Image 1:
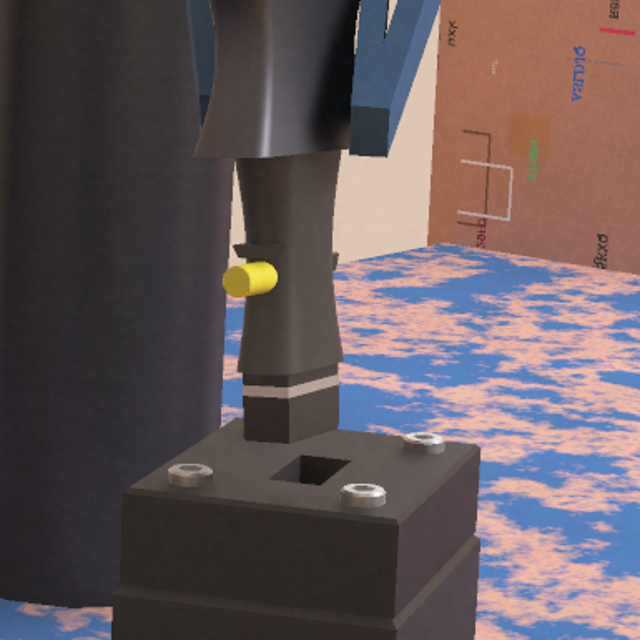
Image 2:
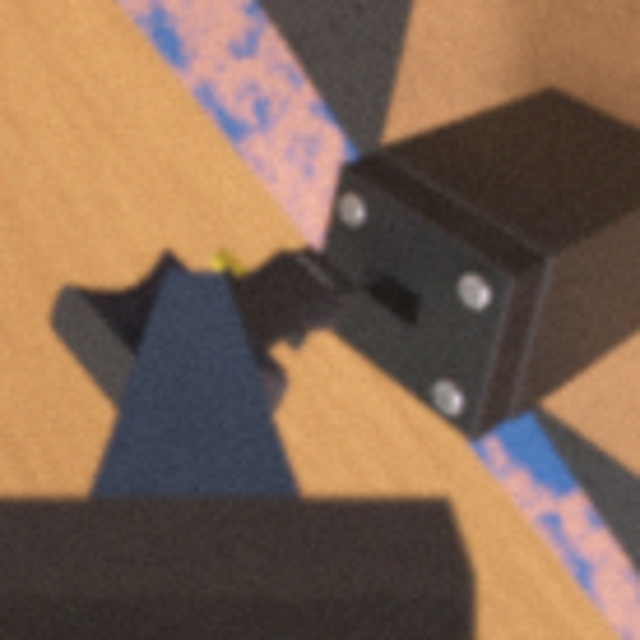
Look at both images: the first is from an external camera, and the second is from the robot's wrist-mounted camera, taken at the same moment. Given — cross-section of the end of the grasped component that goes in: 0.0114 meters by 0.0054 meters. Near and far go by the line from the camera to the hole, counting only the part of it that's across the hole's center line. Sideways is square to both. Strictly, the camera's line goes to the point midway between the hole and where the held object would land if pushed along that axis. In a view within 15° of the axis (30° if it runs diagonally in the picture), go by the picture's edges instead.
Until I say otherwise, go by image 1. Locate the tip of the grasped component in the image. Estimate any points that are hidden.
(292, 435)
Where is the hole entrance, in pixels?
(310, 469)
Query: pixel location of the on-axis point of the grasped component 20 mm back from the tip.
(289, 247)
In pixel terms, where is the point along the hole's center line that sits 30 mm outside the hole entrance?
(323, 199)
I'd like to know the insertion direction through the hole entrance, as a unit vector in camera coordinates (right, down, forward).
[-0.06, 0.98, 0.17]
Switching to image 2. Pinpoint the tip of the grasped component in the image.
(329, 277)
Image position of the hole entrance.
(390, 294)
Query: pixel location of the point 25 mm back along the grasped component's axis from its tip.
(237, 318)
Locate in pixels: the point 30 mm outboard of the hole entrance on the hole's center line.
(270, 353)
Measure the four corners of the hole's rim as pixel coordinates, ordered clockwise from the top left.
(366, 259), (422, 298), (414, 330), (359, 289)
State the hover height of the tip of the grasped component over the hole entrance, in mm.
5.9
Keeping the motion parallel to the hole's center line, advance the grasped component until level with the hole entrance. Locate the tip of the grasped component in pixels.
(351, 268)
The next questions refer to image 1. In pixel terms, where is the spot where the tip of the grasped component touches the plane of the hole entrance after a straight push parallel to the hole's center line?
(289, 488)
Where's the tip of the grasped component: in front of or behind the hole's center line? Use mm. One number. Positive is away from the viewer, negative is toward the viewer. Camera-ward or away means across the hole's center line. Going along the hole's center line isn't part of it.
-8.3
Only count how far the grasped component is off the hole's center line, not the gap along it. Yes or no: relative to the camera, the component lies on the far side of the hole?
No
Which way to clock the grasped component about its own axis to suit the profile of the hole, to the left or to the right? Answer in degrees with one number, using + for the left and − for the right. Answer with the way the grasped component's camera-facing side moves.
-11
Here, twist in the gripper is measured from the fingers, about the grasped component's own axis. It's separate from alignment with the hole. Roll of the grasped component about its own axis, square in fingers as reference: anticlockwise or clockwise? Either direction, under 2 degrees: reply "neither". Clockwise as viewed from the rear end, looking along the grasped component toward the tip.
clockwise
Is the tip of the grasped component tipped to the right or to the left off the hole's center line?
right
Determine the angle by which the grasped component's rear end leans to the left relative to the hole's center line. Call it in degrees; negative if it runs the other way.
+3
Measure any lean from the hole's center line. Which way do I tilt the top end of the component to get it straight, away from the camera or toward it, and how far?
Toward the camera, 5 degrees
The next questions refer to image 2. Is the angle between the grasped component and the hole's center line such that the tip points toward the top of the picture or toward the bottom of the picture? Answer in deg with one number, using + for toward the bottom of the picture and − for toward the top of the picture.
0
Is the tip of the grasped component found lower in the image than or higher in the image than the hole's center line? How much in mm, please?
6.3 mm higher
